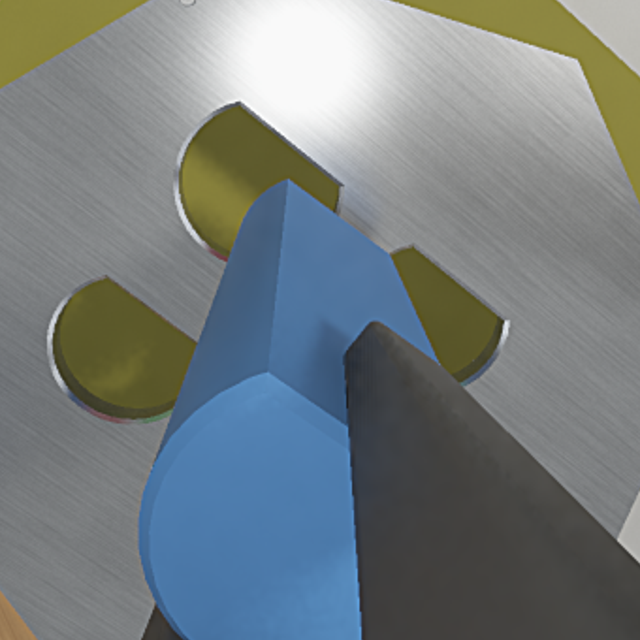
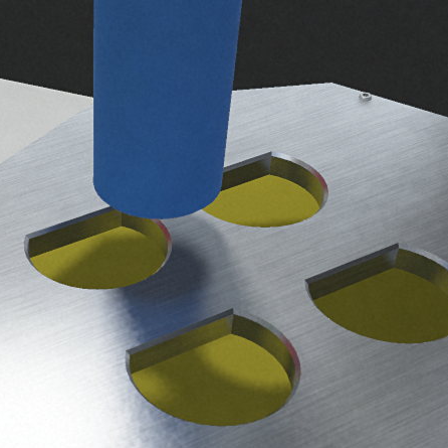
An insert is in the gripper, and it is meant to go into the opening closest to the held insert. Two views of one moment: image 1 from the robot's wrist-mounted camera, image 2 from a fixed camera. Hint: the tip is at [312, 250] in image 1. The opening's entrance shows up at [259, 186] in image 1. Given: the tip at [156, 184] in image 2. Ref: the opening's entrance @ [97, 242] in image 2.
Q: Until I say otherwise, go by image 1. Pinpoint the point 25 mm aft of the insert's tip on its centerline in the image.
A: [314, 280]
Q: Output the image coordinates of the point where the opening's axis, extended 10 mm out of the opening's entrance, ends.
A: [256, 193]
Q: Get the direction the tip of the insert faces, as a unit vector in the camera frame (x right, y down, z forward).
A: [0.00, -0.27, 0.96]
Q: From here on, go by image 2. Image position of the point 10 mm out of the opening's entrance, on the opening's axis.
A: [97, 212]
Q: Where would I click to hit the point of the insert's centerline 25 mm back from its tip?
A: [161, 101]
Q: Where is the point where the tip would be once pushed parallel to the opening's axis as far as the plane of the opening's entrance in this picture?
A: [154, 225]
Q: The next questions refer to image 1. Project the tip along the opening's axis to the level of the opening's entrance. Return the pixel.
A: [311, 236]
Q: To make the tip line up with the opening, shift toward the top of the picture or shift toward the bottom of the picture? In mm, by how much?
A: 12.1 mm up
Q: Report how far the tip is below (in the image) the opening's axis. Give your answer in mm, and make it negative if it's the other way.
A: 12.1
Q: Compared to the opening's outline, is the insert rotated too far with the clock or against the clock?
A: against
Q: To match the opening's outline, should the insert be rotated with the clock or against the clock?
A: with
